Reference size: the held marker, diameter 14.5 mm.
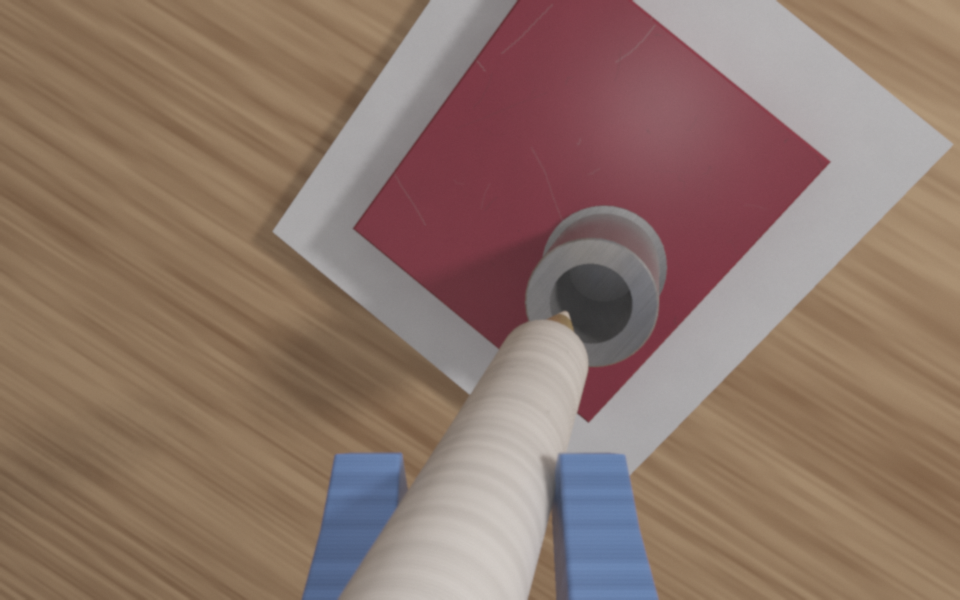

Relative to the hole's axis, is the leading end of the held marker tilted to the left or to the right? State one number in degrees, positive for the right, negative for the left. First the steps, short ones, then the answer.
Leading end at (564, 314)
50 mm back along its center line: (526, 401)
If it were straight, that would be at (525, 401)
The difference has a component of 0.8 px to the right
At about 6.98 px/mm, that's 0.8 / 6.98 = 0.1 mm
Its rear end leans asin(0.1 / 50) = 0° that way
Final answer: 0
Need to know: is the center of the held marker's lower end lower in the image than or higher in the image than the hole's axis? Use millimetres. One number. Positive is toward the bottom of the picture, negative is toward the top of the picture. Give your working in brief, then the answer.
Leading end at (564, 314), hole at (590, 304)
Gap along the axis ≈ 22.7 mm
Pushed straight in, it lands at (575, 290)
Its miss has a component of 13.3 px toward the top of the picture
Scale that way ≈ 4.3 px/mm
Offset = 13.3 / 4.3 = 3.1 mm
Final answer: -3.1
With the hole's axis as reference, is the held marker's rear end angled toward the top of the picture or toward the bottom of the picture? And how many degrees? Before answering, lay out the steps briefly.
Leading end at (564, 314)
50 mm back along its center line: (526, 401)
If it were straight, that would be at (525, 401)
The difference has a component of 0.0 px toward the top of the picture
At about 6.64 px/mm, that's 0.0 / 6.64 = 0.0 mm
Its rear end leans asin(0.0 / 50) = 0° that way
Final answer: 0 deg
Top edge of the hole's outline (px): (592, 263)
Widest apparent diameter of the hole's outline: 83 px
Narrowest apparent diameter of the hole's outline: 79 px
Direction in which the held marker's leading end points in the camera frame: [0.21, -0.23, 0.95]
